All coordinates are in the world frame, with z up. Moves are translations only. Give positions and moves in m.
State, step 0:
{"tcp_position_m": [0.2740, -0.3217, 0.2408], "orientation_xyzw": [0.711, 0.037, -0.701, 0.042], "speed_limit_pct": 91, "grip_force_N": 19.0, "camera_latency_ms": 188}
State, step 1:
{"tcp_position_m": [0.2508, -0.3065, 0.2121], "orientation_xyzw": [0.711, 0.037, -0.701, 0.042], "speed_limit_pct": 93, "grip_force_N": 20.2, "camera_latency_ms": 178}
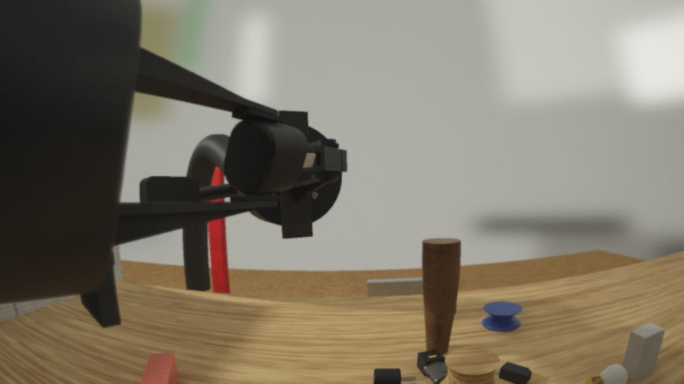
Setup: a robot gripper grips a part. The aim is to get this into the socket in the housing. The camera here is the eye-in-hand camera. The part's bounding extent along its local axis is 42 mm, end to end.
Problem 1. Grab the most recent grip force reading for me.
20.2 N
